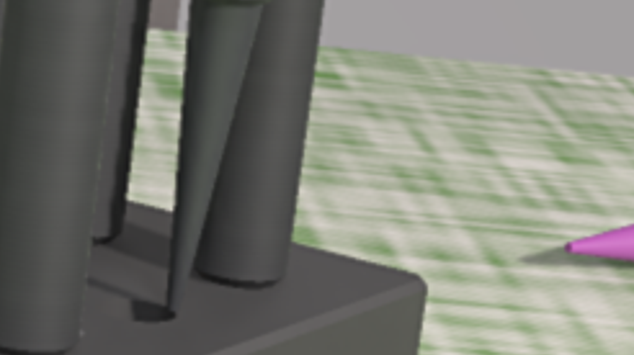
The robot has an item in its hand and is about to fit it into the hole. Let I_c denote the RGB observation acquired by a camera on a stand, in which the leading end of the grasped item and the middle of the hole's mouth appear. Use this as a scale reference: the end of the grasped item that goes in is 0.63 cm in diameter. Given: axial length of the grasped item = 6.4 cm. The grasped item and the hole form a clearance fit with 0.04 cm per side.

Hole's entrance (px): (136, 310)
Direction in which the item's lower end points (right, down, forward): [-0.13, 0.91, 0.39]
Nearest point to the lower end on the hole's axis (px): (136, 307)
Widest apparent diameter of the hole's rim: 82 px
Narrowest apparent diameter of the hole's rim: 21 px

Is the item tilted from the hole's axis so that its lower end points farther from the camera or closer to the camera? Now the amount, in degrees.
Farther, 7°

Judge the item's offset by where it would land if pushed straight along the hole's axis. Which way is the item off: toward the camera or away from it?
Away from the camera, 1 mm.

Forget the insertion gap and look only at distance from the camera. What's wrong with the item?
Too far from the camera.

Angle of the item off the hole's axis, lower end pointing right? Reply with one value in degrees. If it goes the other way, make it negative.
-2

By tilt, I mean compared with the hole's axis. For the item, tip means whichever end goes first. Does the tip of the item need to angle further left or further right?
Further right
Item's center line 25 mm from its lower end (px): (219, 38)
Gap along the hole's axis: 0 mm
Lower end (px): (172, 308)
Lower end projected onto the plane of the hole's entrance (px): (172, 310)
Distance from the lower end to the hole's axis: 3 mm
